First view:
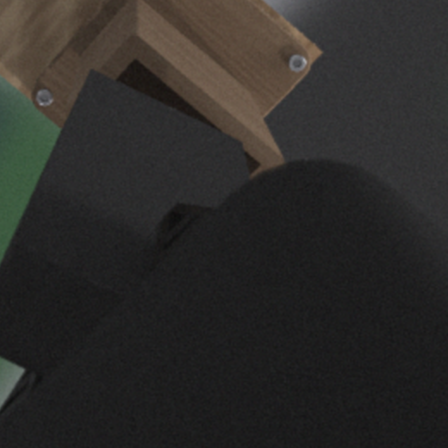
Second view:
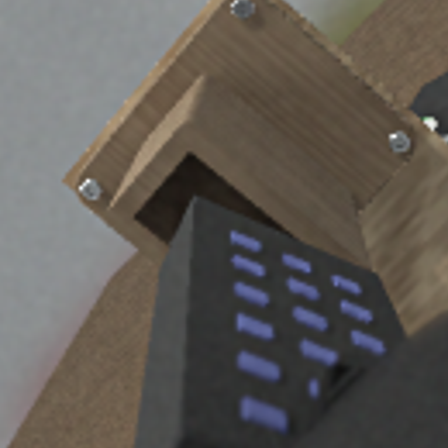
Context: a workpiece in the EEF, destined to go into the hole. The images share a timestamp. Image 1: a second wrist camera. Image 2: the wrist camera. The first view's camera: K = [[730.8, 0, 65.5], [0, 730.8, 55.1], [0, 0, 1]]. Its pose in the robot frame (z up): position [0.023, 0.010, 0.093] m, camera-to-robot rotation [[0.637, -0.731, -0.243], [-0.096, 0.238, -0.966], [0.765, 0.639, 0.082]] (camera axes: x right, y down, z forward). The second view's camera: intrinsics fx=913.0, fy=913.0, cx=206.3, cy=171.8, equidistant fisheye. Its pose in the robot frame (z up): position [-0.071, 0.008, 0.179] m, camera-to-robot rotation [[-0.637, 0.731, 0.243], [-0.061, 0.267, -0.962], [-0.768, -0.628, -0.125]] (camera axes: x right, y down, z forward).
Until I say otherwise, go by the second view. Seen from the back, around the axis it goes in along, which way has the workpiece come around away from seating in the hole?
Counterclockwise
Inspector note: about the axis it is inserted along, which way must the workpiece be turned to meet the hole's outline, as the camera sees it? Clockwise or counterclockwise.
clockwise
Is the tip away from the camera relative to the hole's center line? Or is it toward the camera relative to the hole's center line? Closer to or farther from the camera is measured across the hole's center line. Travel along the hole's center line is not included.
Away
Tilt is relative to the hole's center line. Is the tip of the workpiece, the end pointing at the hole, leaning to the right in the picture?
No
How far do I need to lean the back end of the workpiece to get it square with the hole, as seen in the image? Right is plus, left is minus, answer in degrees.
-3°
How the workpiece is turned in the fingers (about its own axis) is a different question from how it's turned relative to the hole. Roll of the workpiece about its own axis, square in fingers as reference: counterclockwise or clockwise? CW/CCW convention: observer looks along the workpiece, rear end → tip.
Counterclockwise
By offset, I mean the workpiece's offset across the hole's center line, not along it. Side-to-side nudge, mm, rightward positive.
-5.9 mm
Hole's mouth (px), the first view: (174, 137)
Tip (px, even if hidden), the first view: (151, 133)
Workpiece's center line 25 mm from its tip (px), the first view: (146, 174)
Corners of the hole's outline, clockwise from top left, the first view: (135, 57), (261, 164), (211, 213), (87, 110)
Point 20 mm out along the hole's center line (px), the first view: (178, 168)
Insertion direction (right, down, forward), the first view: [0.10, -0.24, 0.97]
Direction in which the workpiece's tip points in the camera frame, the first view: [0.15, -0.25, 0.96]
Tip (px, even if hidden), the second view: (269, 270)
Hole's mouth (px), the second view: (240, 249)
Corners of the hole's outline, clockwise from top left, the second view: (189, 150), (347, 279), (288, 340), (132, 217)
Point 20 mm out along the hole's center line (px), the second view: (237, 287)
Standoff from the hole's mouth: 4.8 mm
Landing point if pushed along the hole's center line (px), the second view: (269, 262)
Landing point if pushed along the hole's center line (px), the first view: (150, 126)
